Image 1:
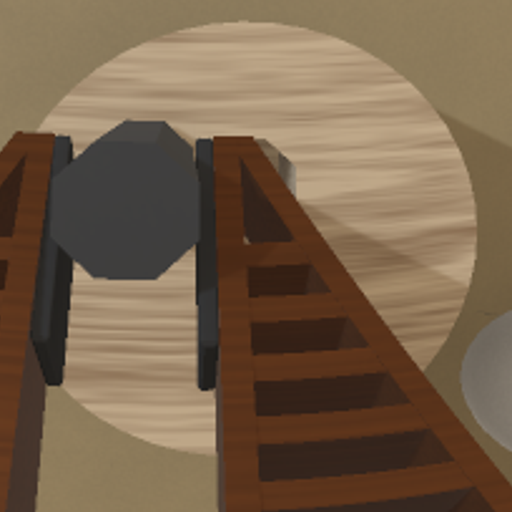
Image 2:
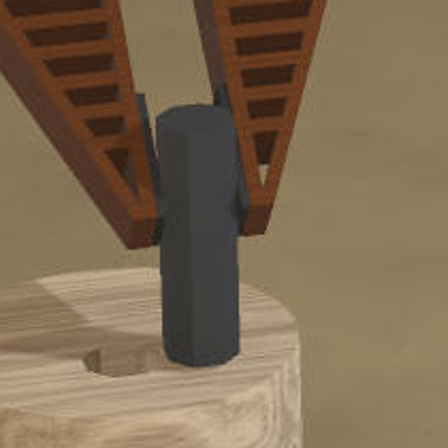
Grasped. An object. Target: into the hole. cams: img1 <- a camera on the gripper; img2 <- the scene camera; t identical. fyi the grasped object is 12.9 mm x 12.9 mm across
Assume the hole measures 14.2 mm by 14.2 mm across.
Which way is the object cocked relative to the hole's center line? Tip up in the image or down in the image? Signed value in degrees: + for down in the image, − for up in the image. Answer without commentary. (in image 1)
2.4
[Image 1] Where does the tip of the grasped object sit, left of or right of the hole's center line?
Left
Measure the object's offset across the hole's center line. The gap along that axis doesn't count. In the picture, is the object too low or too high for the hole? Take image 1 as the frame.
It's too high in the picture.
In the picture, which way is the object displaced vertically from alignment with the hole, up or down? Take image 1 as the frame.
Up
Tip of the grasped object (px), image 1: (144, 166)
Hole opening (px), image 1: (244, 188)
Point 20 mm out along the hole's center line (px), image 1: (257, 214)
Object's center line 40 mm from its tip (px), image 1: (127, 204)
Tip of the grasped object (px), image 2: (201, 350)
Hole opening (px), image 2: (123, 359)
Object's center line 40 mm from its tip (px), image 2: (195, 144)
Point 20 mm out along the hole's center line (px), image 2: (117, 257)
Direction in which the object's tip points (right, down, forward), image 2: [0.07, 0.89, 0.46]
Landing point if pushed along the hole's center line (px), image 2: (201, 358)
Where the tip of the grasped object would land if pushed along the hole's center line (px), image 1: (145, 164)
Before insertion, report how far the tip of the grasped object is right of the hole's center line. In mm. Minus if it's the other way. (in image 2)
14
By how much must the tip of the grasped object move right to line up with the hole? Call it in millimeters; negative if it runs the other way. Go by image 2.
-14
